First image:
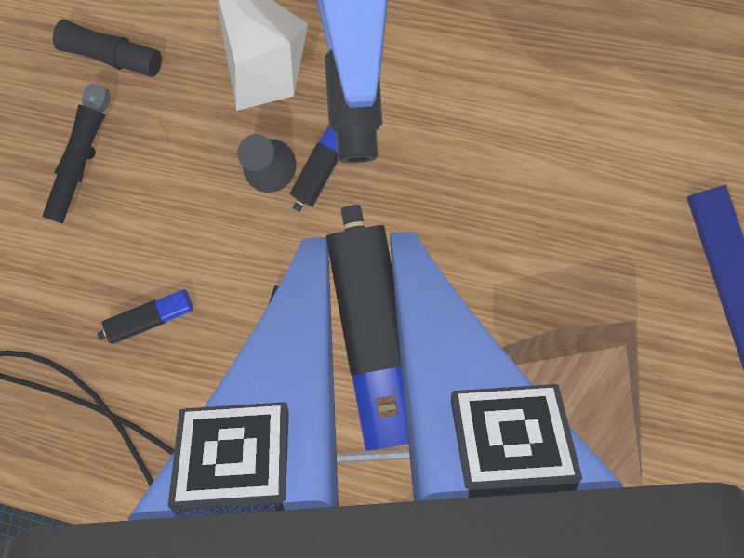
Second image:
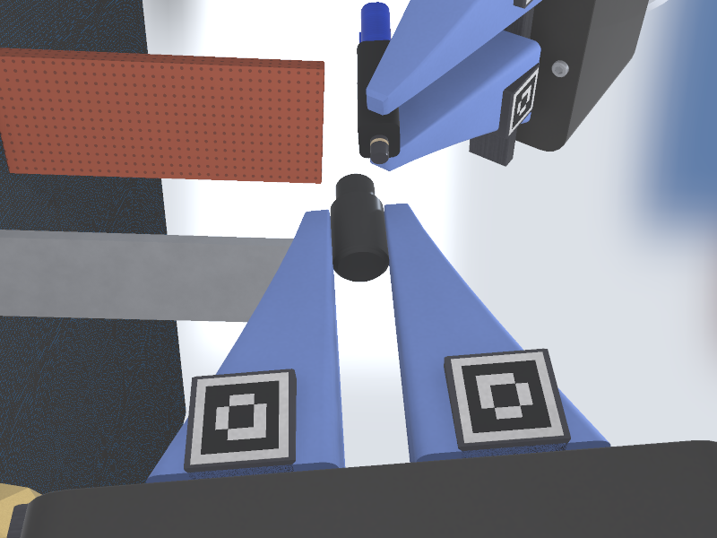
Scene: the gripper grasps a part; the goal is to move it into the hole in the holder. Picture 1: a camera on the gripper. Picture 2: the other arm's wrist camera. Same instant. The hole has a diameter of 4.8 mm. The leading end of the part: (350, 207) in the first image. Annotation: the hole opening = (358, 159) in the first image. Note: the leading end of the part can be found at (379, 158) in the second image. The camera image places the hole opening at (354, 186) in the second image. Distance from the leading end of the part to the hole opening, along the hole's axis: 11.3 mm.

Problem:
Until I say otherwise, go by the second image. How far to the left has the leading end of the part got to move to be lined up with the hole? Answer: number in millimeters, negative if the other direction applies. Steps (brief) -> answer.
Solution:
Leading end at (379, 158), hole at (354, 186)
Gap along the axis ≈ 11.3 mm
Pushed straight in, it lands at (383, 191)
Its miss has a component of 28.2 px to the right
Scale that way ≈ 4.35 px/mm
Offset = 28.2 / 4.35 = 6.5 mm
=> 6.5

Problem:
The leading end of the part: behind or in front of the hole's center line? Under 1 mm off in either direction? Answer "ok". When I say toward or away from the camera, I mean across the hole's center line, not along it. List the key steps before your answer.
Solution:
The second image: leading end at (379, 158), hole at (354, 186)
The first image: leading end at (350, 207), hole at (358, 159)
Let g be the gap along the axis, d the offset away from the second image's camera, and s the offset to the right in the second image
s ≈ 6.5 mm
In the second image it looks 6.2 mm out along the axis: 0.7 g - 0.72 d + 0.02 s = 6.2
In the first image it looks 9.8 mm out along the axis: 0.98 g - 0.01 d - 0.19 s = 9.8
Solving: g = 11.3 mm, d = 2.5 mm
=> behind

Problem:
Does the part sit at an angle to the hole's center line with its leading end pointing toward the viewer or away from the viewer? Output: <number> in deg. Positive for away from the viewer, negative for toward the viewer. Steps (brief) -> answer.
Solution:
Leading end at (379, 158)
50 mm back along its center line: (375, 21)
If it were straight, that would be at (365, 38)
The difference has a component of 17.6 px toward the viewer
At about 3.17 px/mm, that's 17.6 / 3.17 = 5.6 mm
Its back end leans asin(5.6 / 50) = 6° that way, so its leading end points away from the viewer
=> 6

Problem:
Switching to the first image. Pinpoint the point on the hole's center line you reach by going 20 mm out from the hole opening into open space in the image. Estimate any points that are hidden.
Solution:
(364, 250)

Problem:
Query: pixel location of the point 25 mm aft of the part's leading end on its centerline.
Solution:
(371, 323)

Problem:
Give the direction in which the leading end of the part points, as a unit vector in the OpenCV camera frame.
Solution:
[-0.18, -0.98, 0.08]

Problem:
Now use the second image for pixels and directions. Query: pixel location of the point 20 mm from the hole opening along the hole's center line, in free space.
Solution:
(350, 129)

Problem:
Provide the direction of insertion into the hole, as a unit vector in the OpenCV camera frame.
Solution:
[0.06, 0.78, -0.63]

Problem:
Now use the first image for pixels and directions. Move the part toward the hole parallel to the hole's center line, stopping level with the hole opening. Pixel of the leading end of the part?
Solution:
(347, 154)
